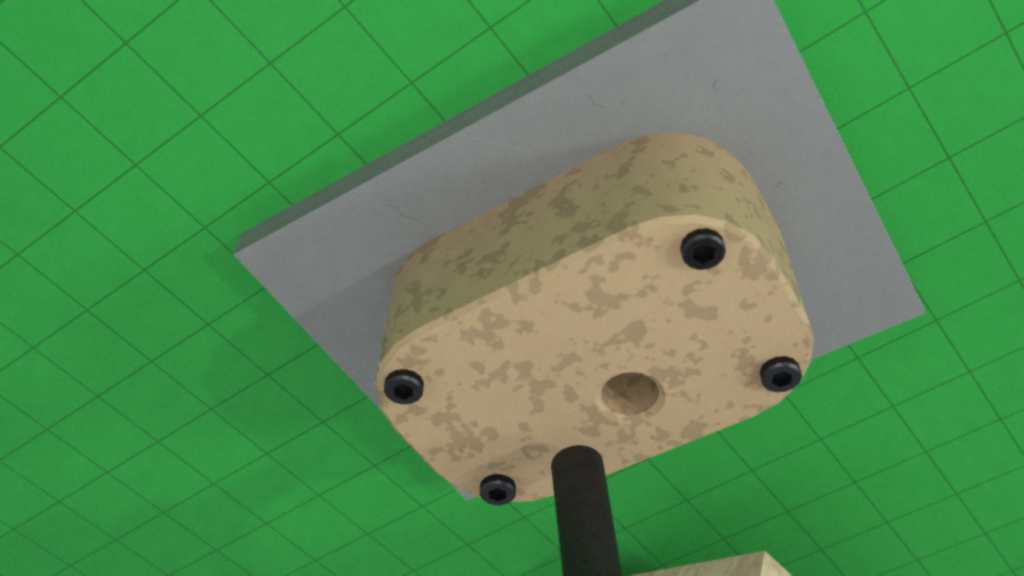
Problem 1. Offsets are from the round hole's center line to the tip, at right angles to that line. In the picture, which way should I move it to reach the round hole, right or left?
right
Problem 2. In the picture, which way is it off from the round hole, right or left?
left
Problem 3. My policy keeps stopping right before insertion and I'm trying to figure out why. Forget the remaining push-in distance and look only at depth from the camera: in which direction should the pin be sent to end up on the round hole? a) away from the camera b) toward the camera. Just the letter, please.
b
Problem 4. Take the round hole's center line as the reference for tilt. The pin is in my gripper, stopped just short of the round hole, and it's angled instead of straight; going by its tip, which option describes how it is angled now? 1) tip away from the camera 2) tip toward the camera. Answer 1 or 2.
1
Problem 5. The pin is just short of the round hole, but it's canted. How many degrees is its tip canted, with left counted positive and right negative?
+4°
